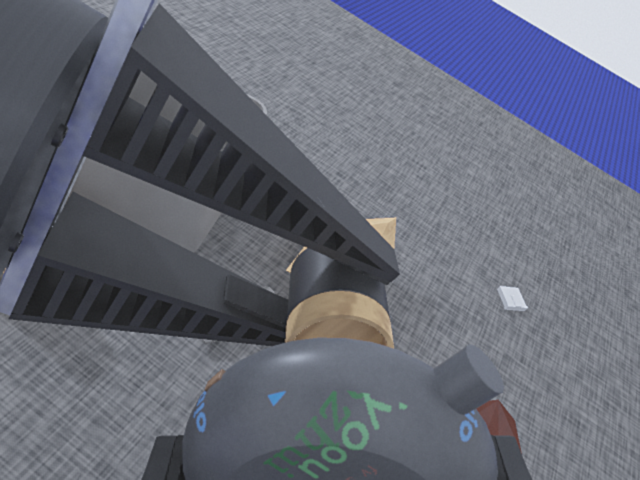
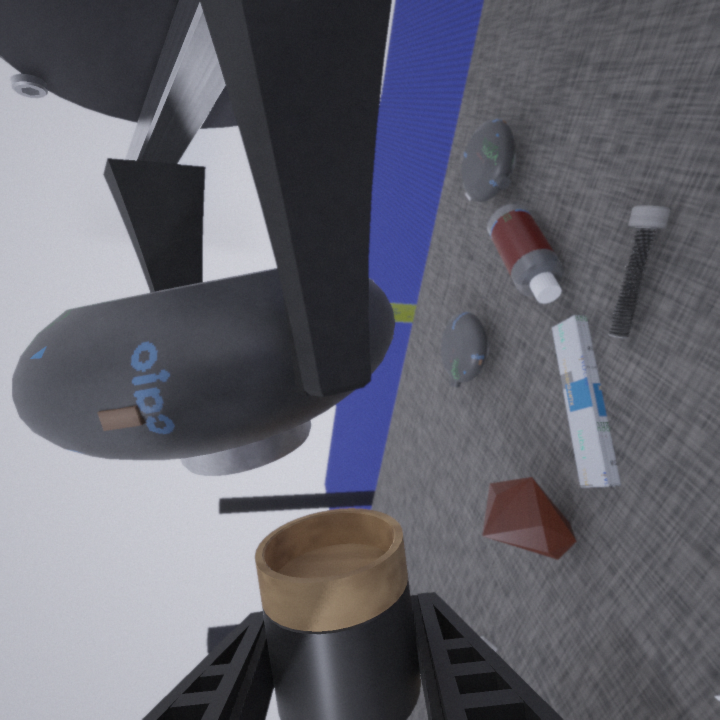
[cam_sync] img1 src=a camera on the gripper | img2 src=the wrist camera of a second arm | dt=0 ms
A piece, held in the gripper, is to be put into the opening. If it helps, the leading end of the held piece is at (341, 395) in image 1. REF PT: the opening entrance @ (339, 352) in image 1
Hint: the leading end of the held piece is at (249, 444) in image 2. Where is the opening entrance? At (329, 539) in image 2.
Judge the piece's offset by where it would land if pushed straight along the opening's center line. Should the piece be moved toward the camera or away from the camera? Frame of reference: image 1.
away from the camera
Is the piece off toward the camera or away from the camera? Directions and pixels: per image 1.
toward the camera
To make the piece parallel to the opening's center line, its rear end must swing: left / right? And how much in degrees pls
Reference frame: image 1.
right, 5°
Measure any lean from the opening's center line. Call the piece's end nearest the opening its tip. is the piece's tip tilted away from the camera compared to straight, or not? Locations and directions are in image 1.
yes
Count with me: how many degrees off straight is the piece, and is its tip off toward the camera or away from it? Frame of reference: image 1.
8 degrees, away from the camera.
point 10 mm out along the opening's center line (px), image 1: (340, 384)
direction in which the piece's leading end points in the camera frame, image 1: [0.09, -0.49, 0.86]
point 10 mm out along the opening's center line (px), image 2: (322, 490)
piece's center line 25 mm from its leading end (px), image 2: (212, 304)
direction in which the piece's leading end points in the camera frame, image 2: [0.19, 0.95, 0.24]
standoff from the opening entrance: 22.8 mm
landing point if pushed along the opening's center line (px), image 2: (267, 567)
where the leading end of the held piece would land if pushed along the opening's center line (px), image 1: (338, 318)
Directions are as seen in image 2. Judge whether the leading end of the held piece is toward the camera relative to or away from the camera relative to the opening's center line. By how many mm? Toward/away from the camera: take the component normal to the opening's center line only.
toward, 5.5 mm
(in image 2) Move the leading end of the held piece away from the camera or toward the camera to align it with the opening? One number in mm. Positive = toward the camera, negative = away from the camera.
-5.5
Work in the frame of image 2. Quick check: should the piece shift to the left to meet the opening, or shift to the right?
It should shift to the right.
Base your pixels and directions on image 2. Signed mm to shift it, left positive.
-12.0 mm
